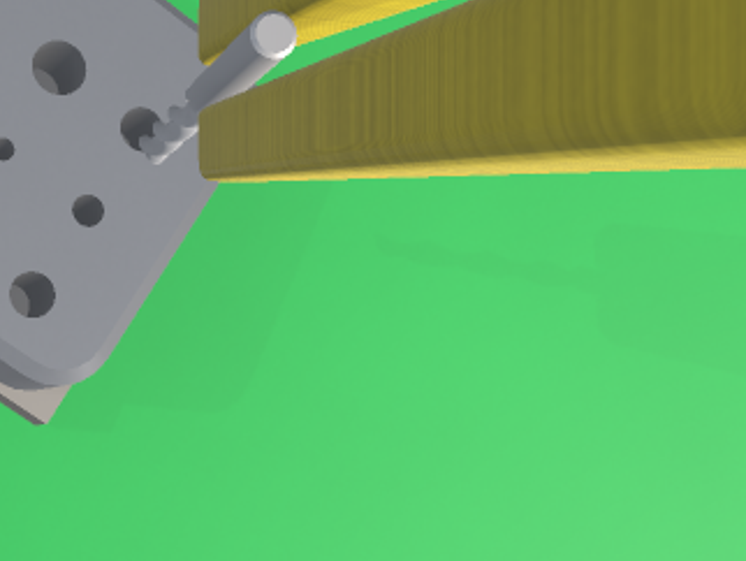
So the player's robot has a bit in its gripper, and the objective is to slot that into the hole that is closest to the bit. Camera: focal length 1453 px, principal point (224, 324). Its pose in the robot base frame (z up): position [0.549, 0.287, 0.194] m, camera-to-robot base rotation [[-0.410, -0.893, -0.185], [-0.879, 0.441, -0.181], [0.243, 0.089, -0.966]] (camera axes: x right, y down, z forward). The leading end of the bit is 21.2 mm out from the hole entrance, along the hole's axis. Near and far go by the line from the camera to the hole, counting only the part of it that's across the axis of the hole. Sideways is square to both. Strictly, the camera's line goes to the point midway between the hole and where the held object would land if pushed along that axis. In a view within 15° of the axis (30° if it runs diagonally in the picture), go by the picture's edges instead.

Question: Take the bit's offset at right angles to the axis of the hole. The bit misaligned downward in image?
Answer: No
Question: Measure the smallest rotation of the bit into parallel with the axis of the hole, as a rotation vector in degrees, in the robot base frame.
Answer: [8, -1, -1]
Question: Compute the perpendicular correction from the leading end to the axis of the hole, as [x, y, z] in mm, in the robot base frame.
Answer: [-2.7, 3.4, 0.9]
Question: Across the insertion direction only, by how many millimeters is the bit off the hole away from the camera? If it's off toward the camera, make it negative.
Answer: +3.7 mm
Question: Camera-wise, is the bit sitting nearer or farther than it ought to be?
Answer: farther
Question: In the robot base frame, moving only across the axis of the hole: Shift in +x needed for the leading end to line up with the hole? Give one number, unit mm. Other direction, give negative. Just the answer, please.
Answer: -2.7
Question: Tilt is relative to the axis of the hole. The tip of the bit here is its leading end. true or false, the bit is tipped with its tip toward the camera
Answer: false
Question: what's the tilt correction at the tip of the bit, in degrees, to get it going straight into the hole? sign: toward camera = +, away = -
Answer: +8°
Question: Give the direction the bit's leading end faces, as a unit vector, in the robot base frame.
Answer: [-0.13, 0.03, -0.99]
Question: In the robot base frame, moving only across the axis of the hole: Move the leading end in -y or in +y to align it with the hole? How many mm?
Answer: +y, 3.4 mm
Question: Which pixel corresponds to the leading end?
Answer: (150, 150)
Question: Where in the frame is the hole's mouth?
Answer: (88, 210)
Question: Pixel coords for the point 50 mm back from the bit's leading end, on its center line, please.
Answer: (248, 58)
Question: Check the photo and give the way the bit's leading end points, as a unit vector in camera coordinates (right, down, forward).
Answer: [-0.21, 0.04, 0.98]
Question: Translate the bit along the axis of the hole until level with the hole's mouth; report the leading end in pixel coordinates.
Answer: (101, 181)
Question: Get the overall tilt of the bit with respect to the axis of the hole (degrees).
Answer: 9 degrees
